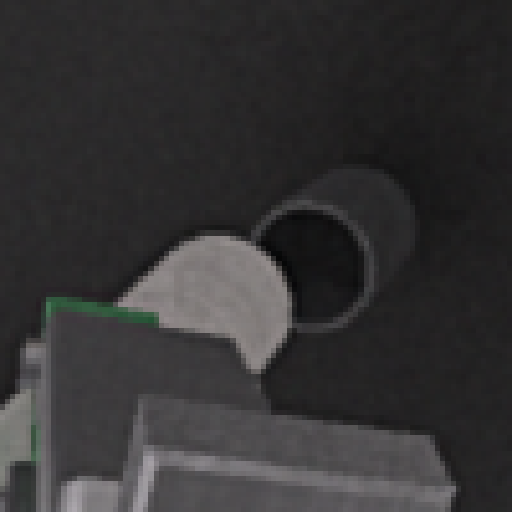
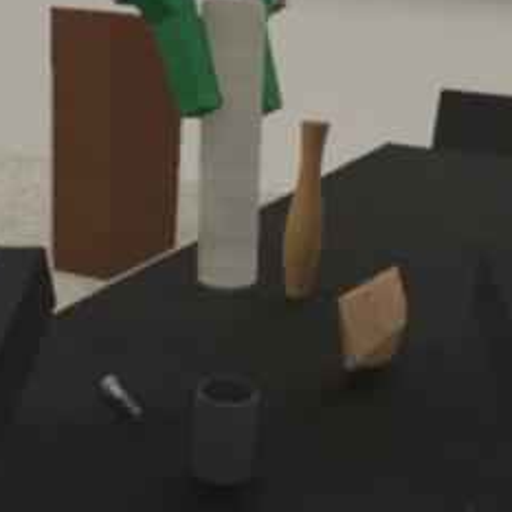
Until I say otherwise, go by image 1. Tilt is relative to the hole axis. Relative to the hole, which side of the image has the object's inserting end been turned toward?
Left
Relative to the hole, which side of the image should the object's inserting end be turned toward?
Right
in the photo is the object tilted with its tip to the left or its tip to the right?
left
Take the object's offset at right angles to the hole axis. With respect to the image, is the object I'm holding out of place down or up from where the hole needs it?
up
